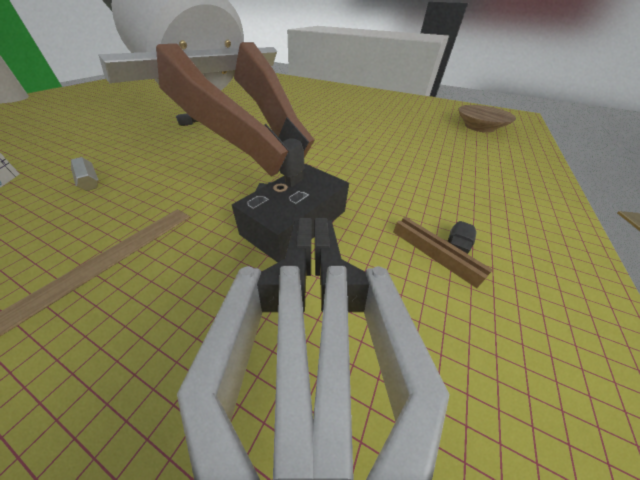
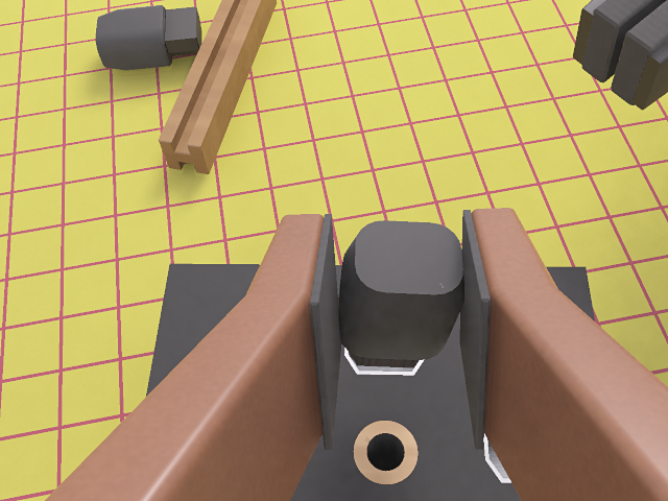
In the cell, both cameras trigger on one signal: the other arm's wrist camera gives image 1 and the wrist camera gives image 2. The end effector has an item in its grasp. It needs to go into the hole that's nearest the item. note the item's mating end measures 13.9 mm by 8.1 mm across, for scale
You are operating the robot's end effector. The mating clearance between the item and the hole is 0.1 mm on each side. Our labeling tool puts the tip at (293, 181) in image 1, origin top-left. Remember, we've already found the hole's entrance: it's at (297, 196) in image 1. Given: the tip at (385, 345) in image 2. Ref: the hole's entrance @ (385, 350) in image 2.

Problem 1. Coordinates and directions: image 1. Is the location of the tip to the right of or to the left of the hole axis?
left
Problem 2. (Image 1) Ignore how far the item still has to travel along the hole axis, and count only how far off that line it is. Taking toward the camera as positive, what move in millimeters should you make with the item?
3.1 mm
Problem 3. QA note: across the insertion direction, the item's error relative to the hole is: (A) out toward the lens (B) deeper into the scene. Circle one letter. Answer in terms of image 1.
B
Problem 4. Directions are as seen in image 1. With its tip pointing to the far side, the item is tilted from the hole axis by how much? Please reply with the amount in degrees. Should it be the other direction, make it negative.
3.9
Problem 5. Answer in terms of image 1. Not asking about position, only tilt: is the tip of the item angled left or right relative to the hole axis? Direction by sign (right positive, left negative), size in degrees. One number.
3.5
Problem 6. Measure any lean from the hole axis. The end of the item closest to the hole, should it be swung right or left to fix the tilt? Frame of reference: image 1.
It should be swung left.
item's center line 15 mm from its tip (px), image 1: (291, 163)
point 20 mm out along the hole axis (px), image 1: (297, 174)
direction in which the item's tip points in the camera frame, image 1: [0.03, 0.66, 0.75]
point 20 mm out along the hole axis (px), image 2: (387, 302)
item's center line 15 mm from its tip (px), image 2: (395, 305)
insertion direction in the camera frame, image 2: [0.04, 0.52, 0.85]
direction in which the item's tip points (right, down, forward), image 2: [-0.05, 0.52, 0.85]
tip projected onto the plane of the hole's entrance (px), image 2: (384, 372)
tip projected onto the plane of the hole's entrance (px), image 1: (294, 194)
